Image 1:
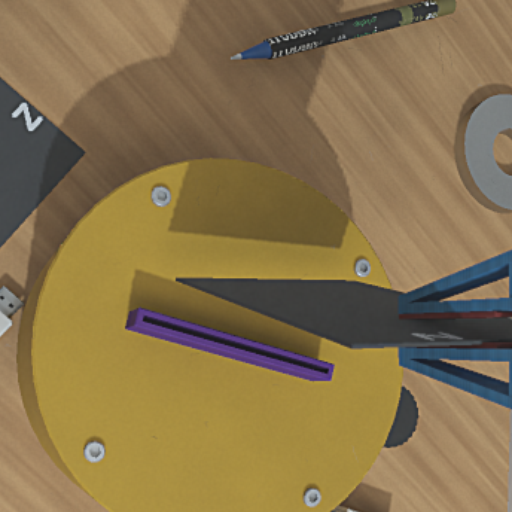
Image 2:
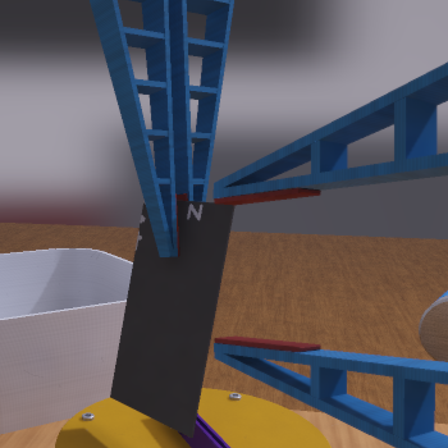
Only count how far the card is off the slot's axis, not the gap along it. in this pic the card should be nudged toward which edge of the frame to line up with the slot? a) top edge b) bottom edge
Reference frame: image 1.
b

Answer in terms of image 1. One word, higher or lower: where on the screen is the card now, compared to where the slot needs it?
higher

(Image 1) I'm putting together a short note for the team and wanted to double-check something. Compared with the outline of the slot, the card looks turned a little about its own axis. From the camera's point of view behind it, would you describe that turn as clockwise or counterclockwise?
Counterclockwise

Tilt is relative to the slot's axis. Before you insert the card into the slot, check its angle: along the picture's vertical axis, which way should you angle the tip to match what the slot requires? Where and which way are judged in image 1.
Down

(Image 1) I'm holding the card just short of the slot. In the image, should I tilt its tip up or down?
Down

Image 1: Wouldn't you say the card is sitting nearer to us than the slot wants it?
No
